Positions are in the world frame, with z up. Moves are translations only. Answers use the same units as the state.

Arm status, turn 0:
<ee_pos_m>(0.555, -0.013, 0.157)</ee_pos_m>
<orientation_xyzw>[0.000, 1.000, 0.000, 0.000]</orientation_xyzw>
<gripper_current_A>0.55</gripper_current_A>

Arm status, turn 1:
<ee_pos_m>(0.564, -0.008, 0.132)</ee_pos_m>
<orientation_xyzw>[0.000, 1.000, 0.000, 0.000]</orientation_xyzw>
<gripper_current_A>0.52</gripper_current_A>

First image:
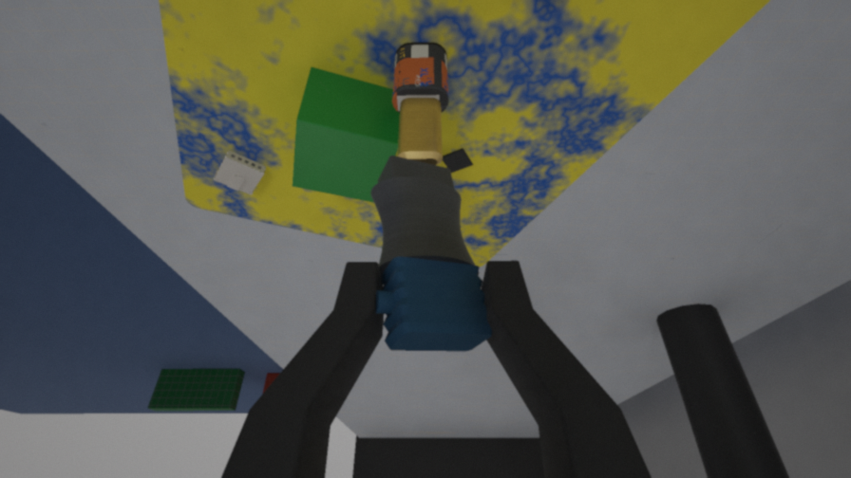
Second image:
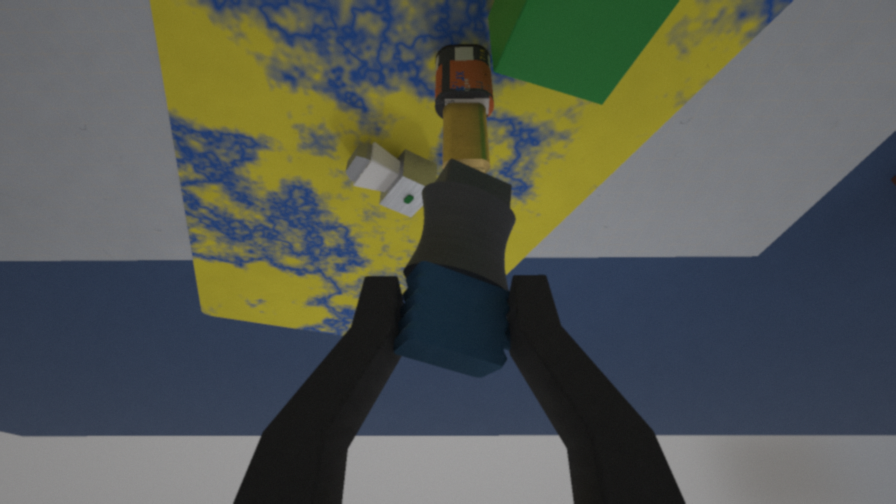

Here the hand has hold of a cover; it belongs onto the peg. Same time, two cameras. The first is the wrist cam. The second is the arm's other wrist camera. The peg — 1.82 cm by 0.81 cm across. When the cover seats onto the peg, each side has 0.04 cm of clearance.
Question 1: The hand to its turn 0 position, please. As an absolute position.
(0.555, -0.013, 0.157)
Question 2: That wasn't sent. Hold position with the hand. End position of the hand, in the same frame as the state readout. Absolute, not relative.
(0.564, -0.008, 0.132)
